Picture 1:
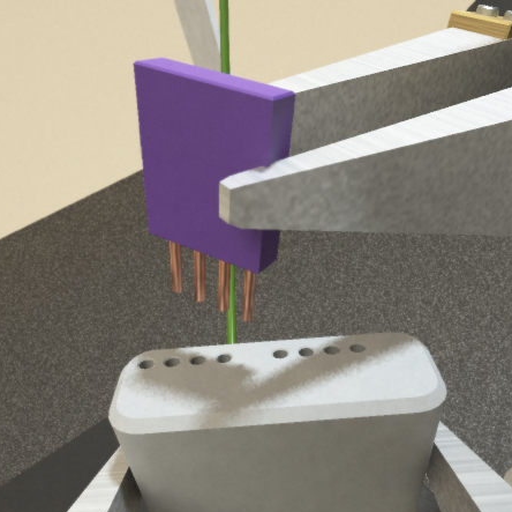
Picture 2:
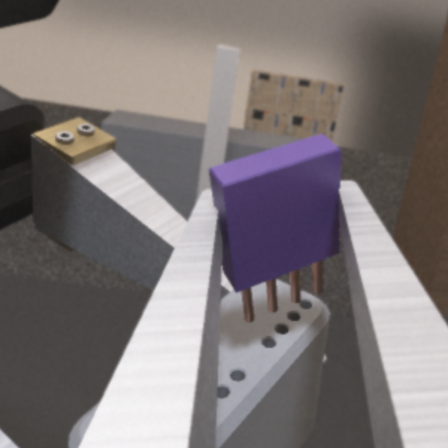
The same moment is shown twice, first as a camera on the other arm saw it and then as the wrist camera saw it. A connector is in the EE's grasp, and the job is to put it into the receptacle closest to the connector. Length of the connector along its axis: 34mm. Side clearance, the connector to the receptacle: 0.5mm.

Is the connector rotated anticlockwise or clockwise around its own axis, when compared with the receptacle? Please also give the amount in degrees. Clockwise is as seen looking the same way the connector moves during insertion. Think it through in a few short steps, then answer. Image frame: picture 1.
Across its tip, its midline runs from (174, 288) to (251, 320)
Matched to the receptacle, that would run from (164, 300) to (258, 306)
So it's rolled about 31° clockwise
Answer: 31° clockwise
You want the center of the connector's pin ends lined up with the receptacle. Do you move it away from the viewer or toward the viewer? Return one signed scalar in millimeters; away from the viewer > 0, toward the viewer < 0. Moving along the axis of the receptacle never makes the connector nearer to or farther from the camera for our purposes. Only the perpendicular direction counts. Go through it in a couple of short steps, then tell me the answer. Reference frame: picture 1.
Picture 1: tip at (211, 303), receptacle at (185, 360)
Picture 2: tip at (284, 304), receptacle at (288, 322)
Let g be the gap along the axis, d the offset away from picture 1's camera, and s the offset to the right in picture 1
s ≈ 7.1 mm
In picture 1 it looks 9.0 mm out along the axis: 0.82 g + 0.58 d - 0.03 s = 9.0
In picture 2 it looks -1.1 mm across the axis (right is positive): 0.96 d - 0.29 s = -1.1
Solving: g = 10.5 mm, d = 1.0 mm
Answer: -1.0
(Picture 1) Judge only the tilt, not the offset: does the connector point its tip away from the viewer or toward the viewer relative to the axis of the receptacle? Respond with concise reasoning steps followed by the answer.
If it were straight, the connector would be seen about 61° from end-on
It's seen about 58° from end-on
Its rear end leans 61 - 58 = 3° toward the viewer, so its tip points away from the viewer
Answer: away
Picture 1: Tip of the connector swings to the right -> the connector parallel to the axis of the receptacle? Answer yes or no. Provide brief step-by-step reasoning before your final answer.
Tip at (211, 303)
30 mm back along its center line: (213, 113)
If it were straight, that would be at (177, 110)
The difference has a component of 33.4 px to the right
At about 7.27 px/mm, that's 33.4 / 7.27 = 4.6 mm
Its rear end leans asin(4.6 / 30) = 9° that way, so its tip points to the left
Answer: yes
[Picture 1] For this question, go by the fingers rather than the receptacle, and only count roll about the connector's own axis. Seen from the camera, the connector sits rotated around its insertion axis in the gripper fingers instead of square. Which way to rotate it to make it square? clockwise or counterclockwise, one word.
clockwise
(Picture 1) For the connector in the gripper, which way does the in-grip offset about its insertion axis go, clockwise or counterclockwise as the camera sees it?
counterclockwise
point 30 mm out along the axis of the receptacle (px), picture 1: (146, 199)
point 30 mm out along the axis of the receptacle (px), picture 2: (300, 202)
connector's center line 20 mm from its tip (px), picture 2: (279, 225)
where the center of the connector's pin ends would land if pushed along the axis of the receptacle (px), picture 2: (280, 344)
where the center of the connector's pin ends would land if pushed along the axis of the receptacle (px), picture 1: (220, 350)
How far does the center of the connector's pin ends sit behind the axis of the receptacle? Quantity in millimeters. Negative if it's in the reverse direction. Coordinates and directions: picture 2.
-7.1
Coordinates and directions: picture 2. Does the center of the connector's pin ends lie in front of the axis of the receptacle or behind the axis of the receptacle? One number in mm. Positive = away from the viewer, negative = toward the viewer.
-7.1
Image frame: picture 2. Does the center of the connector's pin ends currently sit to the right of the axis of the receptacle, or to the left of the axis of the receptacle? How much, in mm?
1.1 mm left
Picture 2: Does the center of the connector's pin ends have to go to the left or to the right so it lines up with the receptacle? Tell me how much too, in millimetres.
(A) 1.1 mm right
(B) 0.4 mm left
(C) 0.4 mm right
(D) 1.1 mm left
A
